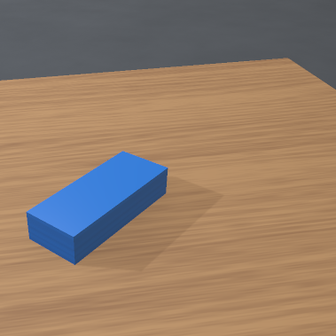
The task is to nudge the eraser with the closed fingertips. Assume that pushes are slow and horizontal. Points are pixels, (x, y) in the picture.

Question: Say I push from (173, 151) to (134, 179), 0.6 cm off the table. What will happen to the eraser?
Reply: It slides along with almost no turn.

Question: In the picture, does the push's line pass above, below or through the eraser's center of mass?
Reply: Through it

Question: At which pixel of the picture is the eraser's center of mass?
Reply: (101, 201)

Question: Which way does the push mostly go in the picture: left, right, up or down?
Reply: left
